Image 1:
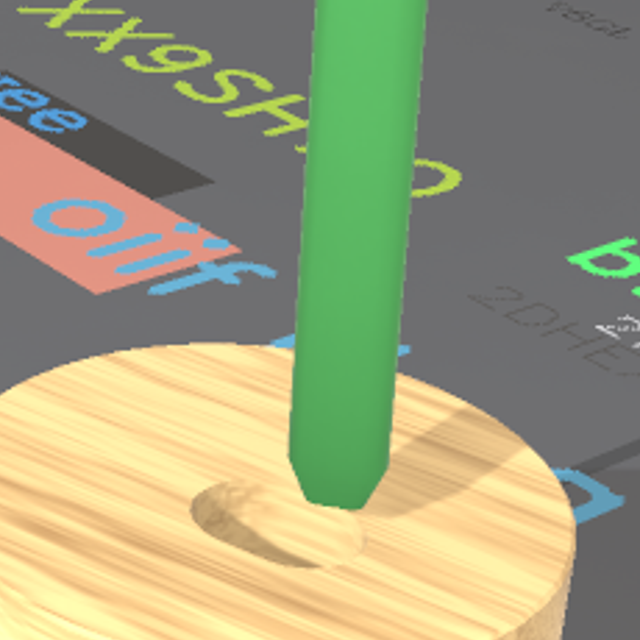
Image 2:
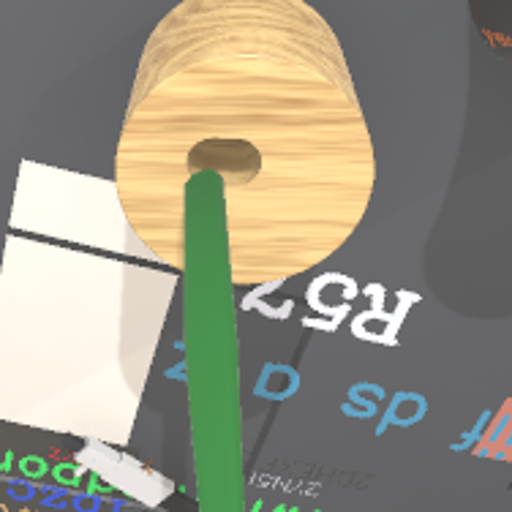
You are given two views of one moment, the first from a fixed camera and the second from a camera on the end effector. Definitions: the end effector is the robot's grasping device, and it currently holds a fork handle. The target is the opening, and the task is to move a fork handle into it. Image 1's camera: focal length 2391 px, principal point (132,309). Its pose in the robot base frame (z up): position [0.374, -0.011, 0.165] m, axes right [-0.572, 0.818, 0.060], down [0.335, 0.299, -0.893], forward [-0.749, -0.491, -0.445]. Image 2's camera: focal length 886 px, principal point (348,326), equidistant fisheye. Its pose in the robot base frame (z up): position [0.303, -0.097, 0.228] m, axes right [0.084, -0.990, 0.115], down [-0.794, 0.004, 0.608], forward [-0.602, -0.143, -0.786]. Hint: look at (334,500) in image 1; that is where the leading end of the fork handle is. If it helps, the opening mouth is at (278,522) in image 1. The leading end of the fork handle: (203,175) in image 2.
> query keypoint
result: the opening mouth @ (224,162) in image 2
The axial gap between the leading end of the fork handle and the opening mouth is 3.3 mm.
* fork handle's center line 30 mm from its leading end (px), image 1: (358,178)
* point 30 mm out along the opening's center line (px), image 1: (310,210)
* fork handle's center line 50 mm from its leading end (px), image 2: (209,316)
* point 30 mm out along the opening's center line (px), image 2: (223,234)
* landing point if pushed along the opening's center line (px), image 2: (203,168)
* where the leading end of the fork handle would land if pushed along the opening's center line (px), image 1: (331,533)

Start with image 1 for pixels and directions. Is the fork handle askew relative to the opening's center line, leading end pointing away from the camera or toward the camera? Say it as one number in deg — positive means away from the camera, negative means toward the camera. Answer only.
-1.3

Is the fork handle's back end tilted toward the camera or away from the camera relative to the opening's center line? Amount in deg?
away, 1.3 degrees

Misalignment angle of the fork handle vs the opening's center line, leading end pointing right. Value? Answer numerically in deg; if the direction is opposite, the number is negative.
+2.0

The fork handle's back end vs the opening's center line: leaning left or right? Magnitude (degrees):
left, 2.0 degrees

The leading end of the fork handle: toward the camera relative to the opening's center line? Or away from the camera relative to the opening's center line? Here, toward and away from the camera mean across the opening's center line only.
toward

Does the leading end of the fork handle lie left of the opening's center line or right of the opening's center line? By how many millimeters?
right, 4.7 mm

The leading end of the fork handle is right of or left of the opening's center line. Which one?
right

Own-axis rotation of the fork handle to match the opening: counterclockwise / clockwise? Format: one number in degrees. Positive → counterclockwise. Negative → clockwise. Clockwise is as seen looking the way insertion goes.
-19.5

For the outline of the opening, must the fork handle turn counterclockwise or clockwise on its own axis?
clockwise
